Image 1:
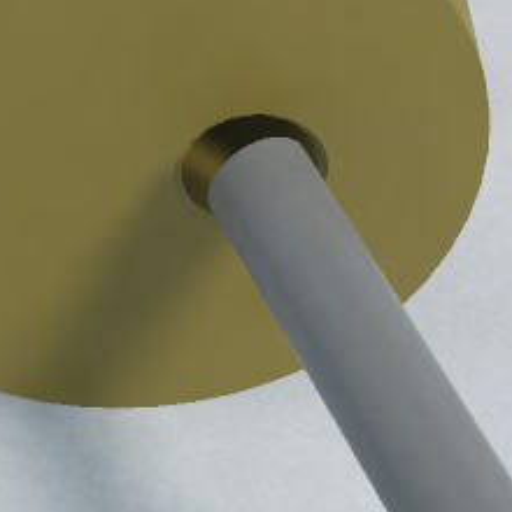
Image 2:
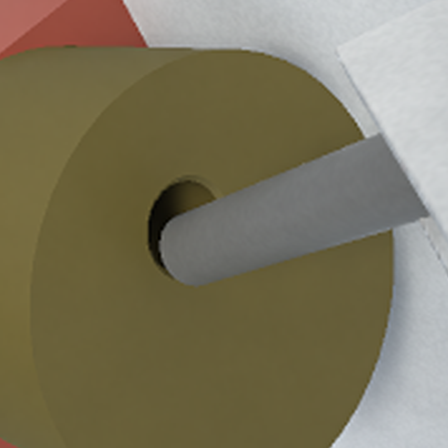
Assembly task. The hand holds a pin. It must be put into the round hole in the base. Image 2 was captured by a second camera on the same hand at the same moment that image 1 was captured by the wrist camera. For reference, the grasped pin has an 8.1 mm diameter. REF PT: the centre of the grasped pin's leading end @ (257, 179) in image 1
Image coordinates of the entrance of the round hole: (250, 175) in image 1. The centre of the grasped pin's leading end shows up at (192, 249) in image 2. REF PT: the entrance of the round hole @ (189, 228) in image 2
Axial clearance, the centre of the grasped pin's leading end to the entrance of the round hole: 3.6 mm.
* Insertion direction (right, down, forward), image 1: [0.00, -0.83, 0.55]

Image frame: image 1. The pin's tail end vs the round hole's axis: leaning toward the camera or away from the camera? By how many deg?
Away, 7 degrees

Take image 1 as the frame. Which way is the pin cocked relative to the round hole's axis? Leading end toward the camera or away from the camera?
Toward

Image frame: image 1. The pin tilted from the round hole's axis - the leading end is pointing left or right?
Left
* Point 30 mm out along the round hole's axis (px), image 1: (282, 479)
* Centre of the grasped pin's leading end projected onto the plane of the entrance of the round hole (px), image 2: (172, 244)
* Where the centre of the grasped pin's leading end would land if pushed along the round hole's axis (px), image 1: (253, 146)
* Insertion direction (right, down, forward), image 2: [-0.53, 0.00, 0.85]
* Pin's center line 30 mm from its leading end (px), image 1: (442, 485)

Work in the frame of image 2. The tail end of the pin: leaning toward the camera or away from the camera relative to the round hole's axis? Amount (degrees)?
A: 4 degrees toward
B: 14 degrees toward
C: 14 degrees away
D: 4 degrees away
B

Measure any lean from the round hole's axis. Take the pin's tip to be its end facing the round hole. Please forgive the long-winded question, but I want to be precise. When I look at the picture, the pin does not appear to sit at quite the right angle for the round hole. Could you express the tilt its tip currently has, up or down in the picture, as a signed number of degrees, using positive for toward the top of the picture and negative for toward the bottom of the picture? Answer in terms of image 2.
-15°

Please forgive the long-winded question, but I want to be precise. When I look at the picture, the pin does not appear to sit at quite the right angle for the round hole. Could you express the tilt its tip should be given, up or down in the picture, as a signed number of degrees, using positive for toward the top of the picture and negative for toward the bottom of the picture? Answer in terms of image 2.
+15°
